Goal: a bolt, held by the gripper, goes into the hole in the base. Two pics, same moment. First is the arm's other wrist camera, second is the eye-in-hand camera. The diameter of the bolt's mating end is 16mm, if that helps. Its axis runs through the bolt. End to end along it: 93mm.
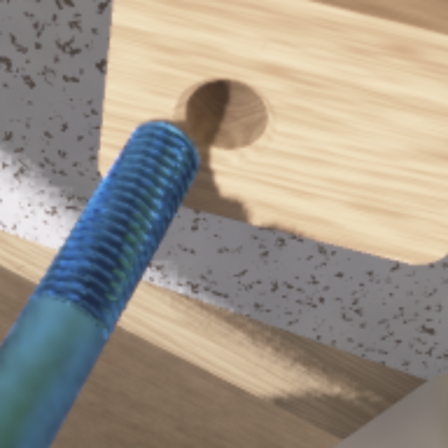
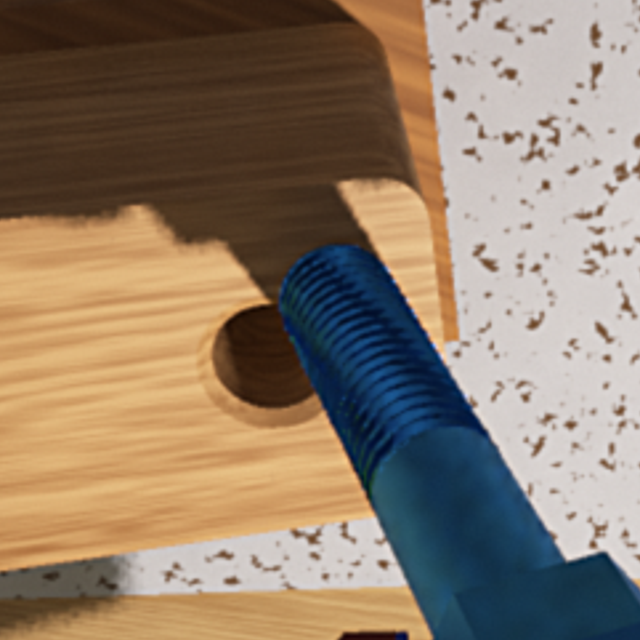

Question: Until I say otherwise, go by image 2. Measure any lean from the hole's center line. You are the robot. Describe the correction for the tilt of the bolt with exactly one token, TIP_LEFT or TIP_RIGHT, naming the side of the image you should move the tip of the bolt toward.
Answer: TIP_RIGHT

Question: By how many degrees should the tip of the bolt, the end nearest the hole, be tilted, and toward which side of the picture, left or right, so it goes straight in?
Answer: 10.3° to the right

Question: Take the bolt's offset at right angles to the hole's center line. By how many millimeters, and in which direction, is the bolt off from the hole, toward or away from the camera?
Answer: 10.4 mm toward the camera

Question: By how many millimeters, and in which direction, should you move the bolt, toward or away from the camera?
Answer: 10.4 mm away from the camera

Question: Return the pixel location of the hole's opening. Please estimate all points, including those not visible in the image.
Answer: (272, 364)

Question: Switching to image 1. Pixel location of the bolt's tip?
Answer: (164, 153)

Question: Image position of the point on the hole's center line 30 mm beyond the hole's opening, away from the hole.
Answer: (196, 239)

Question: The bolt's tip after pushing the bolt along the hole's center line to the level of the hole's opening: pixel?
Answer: (166, 148)

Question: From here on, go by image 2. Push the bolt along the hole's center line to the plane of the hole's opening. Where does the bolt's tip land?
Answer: (335, 292)

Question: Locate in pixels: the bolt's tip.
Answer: (335, 296)

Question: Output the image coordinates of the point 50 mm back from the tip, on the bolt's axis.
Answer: (445, 498)

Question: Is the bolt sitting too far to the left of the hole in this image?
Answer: No

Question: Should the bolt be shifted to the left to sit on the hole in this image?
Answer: Yes

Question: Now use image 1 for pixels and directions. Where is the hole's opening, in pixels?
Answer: (224, 123)

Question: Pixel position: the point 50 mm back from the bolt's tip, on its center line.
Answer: (59, 336)

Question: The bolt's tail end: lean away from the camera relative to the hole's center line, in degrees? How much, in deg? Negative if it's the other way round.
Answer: -0.5
